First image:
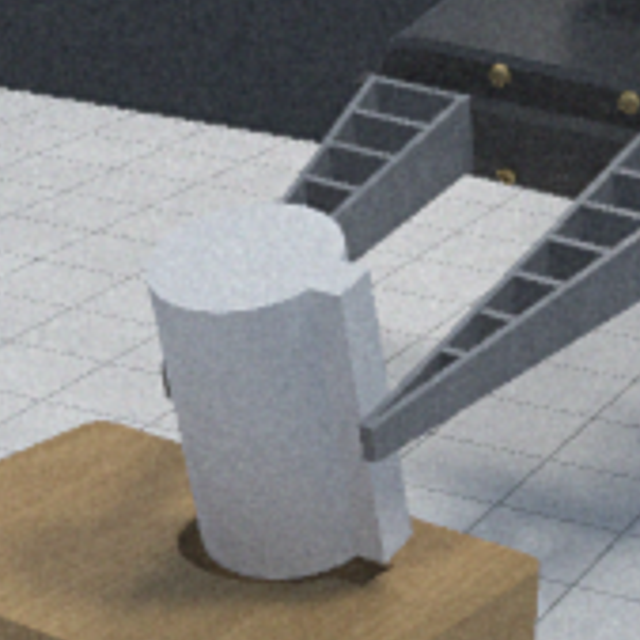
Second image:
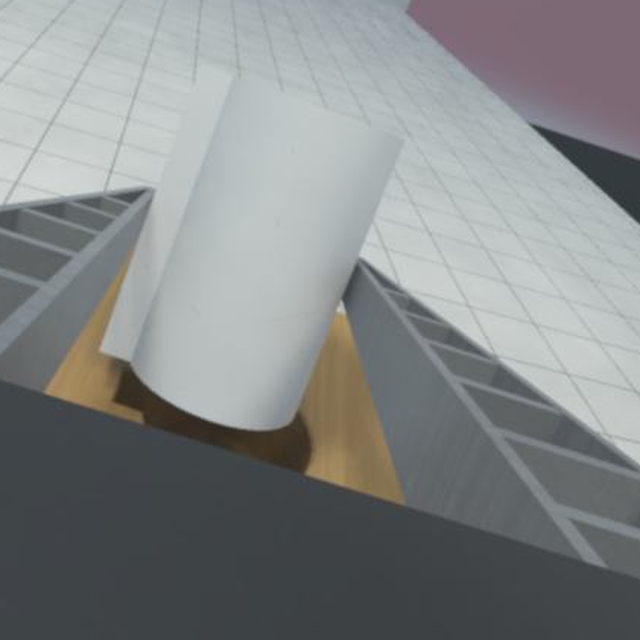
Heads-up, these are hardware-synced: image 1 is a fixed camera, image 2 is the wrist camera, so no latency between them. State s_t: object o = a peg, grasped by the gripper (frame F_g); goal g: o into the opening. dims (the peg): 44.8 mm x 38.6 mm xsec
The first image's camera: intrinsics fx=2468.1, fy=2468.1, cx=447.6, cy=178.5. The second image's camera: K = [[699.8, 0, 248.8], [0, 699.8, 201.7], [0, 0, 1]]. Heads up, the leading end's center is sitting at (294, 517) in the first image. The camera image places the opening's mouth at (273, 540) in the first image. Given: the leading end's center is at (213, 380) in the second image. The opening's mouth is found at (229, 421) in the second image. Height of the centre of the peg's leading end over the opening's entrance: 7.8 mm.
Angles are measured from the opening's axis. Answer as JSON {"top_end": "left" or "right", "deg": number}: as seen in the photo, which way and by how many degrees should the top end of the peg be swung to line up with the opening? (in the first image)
{"top_end": "right", "deg": 10}
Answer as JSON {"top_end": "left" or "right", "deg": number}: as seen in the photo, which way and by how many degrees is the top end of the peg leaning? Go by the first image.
{"top_end": "left", "deg": 10}
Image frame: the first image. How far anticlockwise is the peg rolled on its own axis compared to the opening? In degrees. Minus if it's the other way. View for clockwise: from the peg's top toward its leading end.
+1
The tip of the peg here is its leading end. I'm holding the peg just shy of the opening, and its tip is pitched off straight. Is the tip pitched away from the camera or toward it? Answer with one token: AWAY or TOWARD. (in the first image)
AWAY
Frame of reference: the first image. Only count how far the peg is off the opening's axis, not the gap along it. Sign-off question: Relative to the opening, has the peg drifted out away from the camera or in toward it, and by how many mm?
In toward the camera, 5.5 mm
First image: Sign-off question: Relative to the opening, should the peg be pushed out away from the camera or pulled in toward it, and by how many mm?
Out away from the camera, 5.5 mm
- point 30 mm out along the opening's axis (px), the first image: (277, 405)
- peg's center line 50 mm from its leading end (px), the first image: (256, 314)
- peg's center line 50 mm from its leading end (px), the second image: (293, 168)
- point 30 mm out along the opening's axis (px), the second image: (275, 316)
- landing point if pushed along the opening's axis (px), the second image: (203, 405)
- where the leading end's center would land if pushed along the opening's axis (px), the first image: (293, 552)
